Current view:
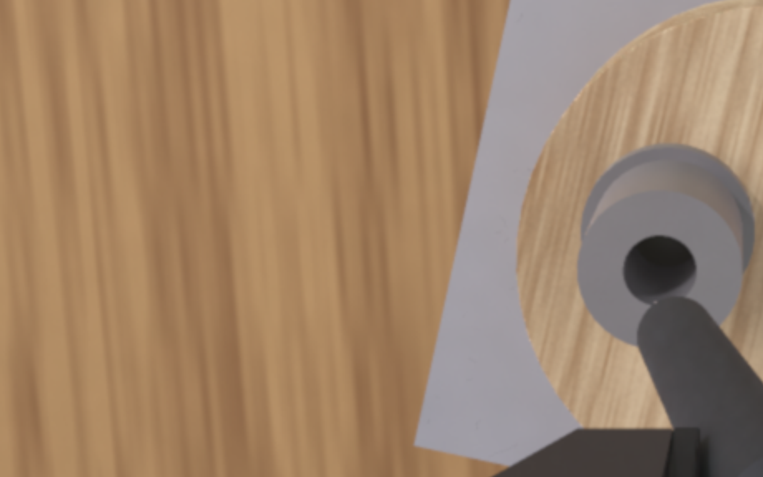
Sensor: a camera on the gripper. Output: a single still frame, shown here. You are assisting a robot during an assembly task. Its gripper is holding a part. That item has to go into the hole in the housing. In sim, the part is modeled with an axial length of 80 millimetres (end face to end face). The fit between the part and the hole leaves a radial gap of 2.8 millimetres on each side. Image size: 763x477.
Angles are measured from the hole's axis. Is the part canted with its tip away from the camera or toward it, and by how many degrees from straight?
Tip away from the camera, 11°
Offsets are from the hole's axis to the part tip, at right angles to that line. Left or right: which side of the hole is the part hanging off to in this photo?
right
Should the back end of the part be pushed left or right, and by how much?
Left, 8°
